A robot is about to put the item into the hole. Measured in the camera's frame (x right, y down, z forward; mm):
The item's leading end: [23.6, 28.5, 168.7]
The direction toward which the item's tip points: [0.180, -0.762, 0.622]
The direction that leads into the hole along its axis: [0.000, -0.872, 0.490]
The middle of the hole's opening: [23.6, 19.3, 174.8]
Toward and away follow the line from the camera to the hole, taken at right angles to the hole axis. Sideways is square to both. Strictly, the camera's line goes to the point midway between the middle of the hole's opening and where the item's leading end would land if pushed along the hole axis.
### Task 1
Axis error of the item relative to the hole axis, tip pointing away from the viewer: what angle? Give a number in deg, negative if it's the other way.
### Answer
11
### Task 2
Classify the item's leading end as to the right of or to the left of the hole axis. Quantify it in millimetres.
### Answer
0 mm
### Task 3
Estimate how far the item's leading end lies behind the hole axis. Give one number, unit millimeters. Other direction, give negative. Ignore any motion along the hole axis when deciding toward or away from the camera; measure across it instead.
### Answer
-1
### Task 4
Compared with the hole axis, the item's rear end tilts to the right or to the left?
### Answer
left
